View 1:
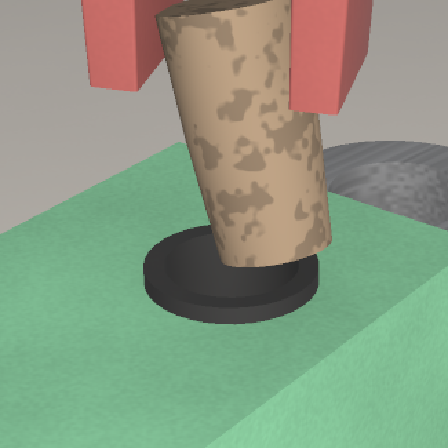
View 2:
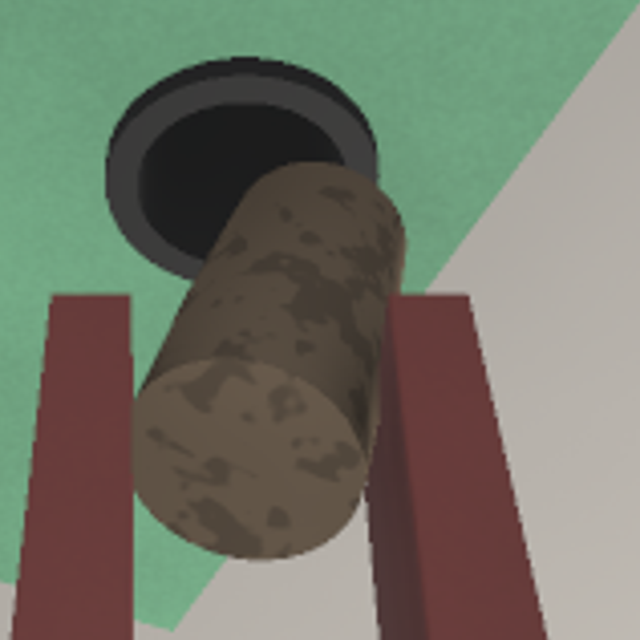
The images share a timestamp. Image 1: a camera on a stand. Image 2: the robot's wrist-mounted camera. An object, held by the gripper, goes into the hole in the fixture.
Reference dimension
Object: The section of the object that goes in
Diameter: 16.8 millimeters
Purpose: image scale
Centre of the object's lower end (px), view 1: (276, 248)
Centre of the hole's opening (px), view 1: (231, 263)
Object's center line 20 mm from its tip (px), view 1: (245, 95)
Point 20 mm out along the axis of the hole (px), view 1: (228, 122)
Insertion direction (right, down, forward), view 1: [-0.05, 0.84, 0.54]
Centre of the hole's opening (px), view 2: (242, 186)
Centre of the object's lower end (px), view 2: (319, 239)
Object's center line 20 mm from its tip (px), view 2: (272, 373)
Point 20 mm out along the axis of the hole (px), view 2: (246, 354)
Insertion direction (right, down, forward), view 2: [0.02, -0.74, 0.67]
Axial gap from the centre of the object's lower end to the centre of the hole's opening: 4.1 mm
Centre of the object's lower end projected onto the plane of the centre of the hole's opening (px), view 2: (317, 207)
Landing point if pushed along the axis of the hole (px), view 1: (276, 276)
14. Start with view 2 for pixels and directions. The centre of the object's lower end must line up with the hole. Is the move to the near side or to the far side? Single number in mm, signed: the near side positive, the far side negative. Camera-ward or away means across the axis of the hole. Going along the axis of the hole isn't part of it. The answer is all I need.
2.6
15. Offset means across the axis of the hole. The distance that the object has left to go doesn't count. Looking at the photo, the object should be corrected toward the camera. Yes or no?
Yes
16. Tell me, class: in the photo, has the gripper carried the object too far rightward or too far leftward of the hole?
It has carried it too far rightward.
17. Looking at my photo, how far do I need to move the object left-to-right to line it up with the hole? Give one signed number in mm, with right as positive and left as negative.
-6.2 mm
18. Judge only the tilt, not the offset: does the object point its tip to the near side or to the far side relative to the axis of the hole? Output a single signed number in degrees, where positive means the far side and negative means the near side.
11
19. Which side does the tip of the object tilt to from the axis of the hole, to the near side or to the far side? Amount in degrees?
Far side, 11°
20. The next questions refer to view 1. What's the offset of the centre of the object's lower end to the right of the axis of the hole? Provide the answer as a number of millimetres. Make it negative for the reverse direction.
5.7
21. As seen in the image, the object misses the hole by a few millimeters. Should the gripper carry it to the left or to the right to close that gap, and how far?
To the left, 5.7 mm
